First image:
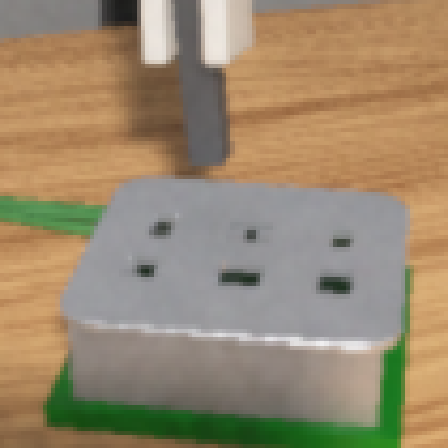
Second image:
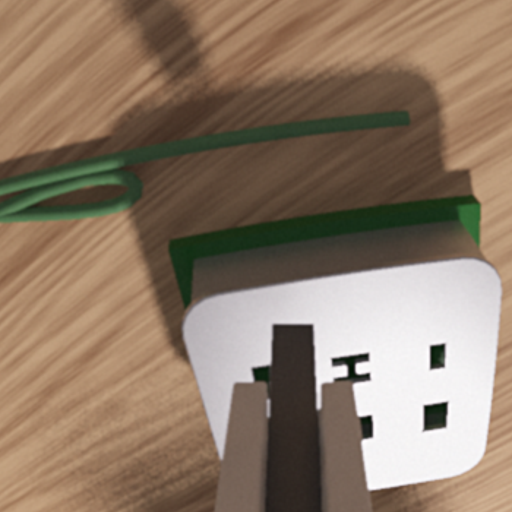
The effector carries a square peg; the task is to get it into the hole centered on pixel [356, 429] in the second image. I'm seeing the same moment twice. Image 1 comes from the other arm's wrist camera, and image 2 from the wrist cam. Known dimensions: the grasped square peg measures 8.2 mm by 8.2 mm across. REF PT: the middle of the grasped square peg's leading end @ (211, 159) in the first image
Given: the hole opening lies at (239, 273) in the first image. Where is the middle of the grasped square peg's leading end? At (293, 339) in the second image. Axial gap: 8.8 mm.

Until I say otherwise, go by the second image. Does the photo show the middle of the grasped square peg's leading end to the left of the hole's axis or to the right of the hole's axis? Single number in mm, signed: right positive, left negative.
-9.5
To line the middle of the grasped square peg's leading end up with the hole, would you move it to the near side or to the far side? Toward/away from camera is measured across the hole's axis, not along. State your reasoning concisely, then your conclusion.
The second image: tip at (293, 339), hole at (356, 429)
The first image: tip at (211, 159), hole at (239, 273)
Let g be the gap along the axis, d the offset away from the second image's camera, and s the offset to the right in the second image
s ≈ -9.5 mm
In the second image it looks -19.8 mm out along the axis: 0.72 g + 0.69 d + 0.03 s = -19.8
In the first image it looks 26.2 mm out along the axis: 0.87 g - 0.49 d - 0.03 s = 26.2
Solving: g = 8.7 mm, d = -37.4 mm
Final answer: Far side
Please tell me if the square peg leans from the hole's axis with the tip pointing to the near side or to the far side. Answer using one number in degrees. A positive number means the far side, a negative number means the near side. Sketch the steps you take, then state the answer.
If it were straight, the square peg would be seen about 37° from end-on
It's seen about 38° from end-on
Its tail end leans 38 - 37 = 1° to the far side, so its tip points to the near side
Final answer: -1
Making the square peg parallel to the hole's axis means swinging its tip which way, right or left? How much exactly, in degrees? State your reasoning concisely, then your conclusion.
Tip at (293, 339)
30 mm back along its center line: (293, 454)
If it were straight, that would be at (310, 451)
The difference has a component of 17.5 px left
At about 6.21 px/mm, that's 17.5 / 6.21 = 2.8 mm
Its tail end leans asin(2.8 / 30) = 5° that way, so its tip points right
Final answer: Left, 5°
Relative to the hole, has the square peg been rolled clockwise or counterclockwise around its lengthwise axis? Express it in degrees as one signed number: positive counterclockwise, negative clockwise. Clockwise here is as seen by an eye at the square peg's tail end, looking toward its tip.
-7
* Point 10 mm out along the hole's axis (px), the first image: (240, 231)
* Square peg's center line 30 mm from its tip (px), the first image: (198, 36)
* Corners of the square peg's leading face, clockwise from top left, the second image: (271, 322), (314, 322), (313, 355), (272, 355)
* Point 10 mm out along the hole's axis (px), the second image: (363, 459)
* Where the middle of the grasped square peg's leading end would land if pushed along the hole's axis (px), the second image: (289, 313)
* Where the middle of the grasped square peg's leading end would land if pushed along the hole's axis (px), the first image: (211, 193)
